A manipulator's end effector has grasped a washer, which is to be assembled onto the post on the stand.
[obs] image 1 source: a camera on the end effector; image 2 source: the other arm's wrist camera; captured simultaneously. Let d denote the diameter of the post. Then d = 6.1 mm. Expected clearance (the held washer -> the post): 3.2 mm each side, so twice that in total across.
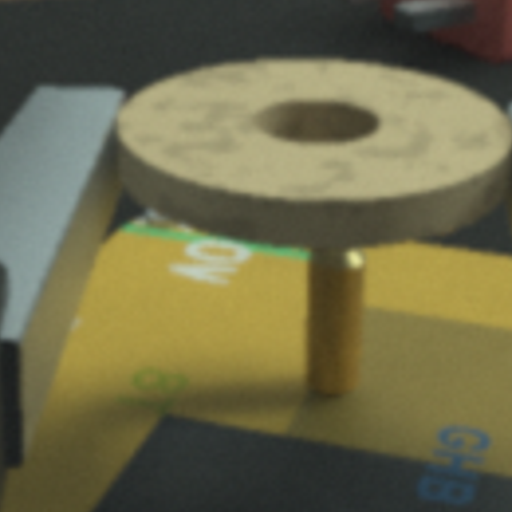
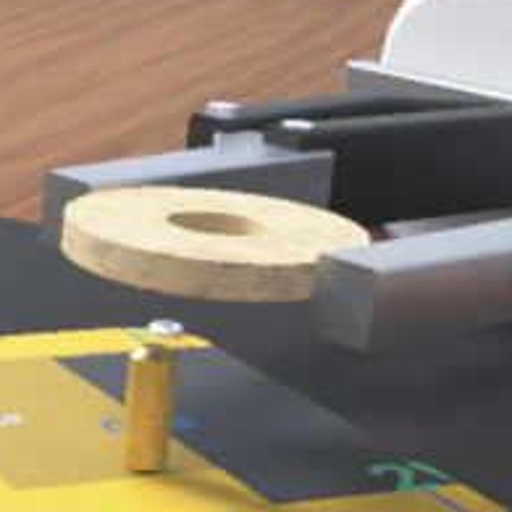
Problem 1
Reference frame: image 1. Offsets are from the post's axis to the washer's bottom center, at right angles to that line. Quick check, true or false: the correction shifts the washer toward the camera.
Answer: False

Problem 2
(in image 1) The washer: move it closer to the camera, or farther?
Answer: Farther

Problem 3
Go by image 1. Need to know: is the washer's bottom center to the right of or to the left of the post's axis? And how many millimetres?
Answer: Left, 2.6 mm

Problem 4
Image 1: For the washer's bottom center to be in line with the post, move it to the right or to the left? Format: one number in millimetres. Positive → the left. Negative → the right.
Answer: -2.6
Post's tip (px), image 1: (337, 246)
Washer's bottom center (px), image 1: (315, 167)
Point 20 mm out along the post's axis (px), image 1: (344, 65)
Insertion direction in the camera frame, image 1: [-0.04, 0.96, 0.29]
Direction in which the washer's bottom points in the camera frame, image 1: [-0.04, 0.96, 0.29]
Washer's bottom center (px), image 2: (212, 260)
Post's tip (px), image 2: (155, 346)
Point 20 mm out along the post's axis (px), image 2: (170, 194)
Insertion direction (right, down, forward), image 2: [-0.06, 0.96, 0.28]
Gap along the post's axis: 11.4 mm
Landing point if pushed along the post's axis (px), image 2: (203, 345)
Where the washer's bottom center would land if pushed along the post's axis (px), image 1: (311, 271)

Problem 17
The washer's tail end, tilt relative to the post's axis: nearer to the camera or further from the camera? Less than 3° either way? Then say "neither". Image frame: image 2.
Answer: neither
